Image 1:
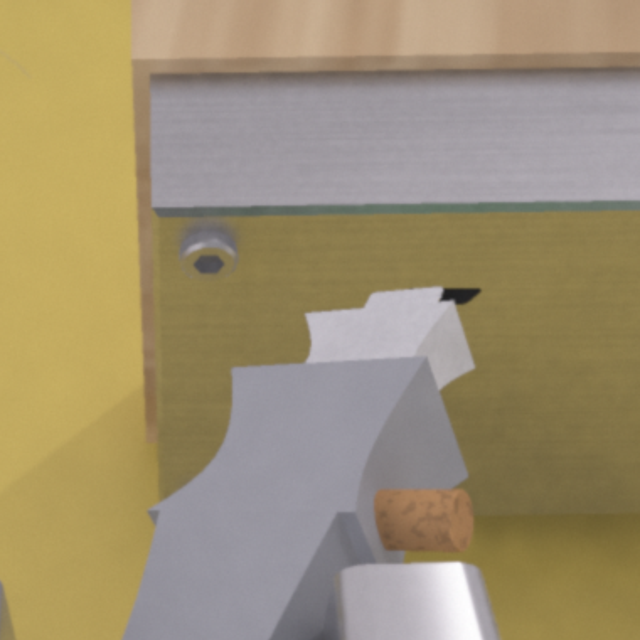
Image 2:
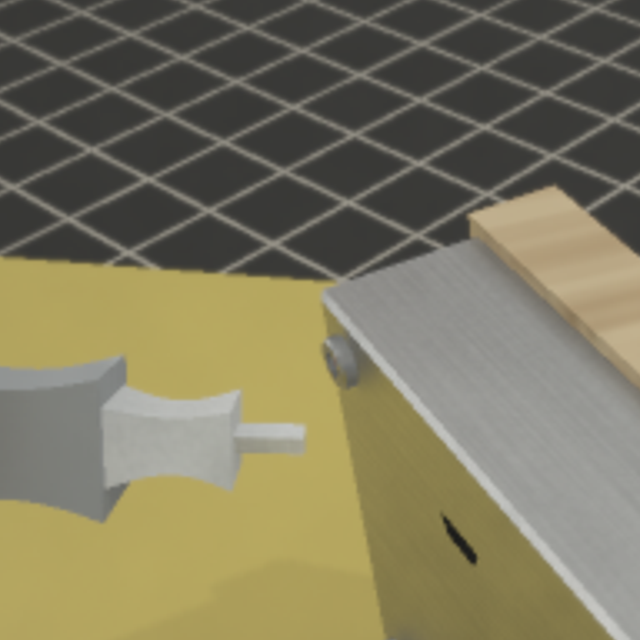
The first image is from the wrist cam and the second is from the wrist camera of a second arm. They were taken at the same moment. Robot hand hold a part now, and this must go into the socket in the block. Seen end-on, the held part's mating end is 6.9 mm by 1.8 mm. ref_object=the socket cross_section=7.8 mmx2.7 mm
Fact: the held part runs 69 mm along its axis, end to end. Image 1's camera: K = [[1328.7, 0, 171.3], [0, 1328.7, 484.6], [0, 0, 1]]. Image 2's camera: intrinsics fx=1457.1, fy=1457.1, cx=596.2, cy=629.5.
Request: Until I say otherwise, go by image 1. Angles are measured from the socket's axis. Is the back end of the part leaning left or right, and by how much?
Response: Left, 21°
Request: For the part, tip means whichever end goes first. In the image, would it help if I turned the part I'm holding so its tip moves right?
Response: No
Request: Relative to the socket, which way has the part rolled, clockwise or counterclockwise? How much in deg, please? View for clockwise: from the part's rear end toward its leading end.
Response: 26° counterclockwise
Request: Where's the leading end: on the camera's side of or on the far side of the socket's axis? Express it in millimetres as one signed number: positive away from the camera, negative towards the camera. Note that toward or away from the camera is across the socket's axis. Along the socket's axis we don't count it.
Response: -14.8
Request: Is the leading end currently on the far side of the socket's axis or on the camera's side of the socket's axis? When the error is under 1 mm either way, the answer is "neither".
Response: Camera's side
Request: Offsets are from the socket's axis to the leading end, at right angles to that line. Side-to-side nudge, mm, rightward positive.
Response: 3.1 mm
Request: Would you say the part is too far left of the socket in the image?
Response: Yes
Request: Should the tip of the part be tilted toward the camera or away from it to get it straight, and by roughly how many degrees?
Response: Toward the camera, 16°
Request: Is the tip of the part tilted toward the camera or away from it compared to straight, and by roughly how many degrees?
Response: Away from the camera, 16°
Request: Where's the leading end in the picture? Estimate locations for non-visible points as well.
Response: (409, 297)
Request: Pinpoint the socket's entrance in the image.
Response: (442, 296)
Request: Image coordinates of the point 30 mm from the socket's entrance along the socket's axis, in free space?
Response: (482, 550)
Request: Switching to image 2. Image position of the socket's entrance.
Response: (459, 541)
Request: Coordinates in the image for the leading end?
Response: (304, 440)
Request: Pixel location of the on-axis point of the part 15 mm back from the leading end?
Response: (137, 435)
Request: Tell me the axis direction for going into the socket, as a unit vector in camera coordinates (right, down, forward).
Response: [0.85, -0.39, 0.35]
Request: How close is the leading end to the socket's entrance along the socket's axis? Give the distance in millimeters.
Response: 11.5 mm
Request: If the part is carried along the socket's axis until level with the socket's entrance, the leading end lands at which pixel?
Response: (414, 398)
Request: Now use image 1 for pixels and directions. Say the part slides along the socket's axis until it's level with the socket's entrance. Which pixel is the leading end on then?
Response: (396, 203)
